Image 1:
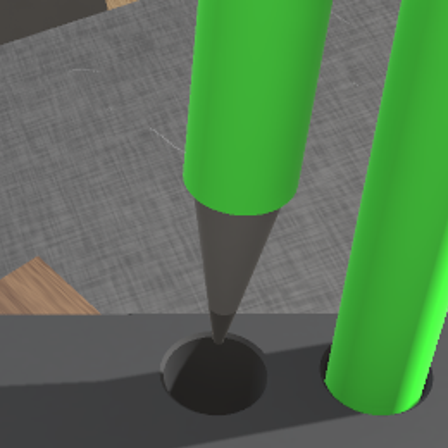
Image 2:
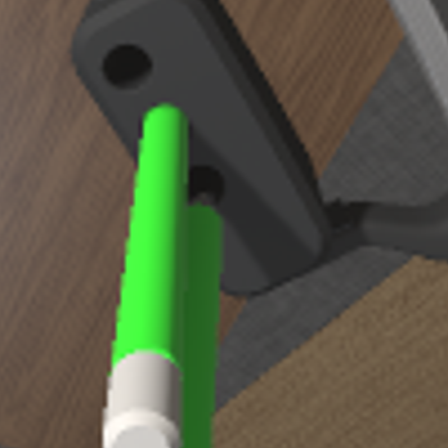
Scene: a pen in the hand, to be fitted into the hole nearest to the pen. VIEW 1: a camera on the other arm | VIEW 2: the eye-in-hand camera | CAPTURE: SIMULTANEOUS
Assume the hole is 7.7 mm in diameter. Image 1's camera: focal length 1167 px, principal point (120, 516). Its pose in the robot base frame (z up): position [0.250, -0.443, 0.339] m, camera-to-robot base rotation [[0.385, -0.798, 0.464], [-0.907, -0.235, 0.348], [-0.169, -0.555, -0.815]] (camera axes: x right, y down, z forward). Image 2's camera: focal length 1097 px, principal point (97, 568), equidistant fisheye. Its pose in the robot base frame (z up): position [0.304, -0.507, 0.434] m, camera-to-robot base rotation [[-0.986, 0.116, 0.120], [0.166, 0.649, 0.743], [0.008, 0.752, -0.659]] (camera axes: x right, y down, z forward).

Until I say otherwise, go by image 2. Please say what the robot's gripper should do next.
Tilt the pen's rear end 2° to the right, pivoting on its leading end. Then guide it straight in.
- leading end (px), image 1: (218, 340)
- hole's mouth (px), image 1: (215, 372)
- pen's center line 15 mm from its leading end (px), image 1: (242, 167)
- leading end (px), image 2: (201, 194)
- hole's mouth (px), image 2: (201, 186)
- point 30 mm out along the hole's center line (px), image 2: (202, 263)
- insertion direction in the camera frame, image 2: [0.08, -0.66, 0.75]
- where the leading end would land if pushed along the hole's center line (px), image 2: (201, 186)
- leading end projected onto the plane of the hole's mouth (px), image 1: (215, 372)
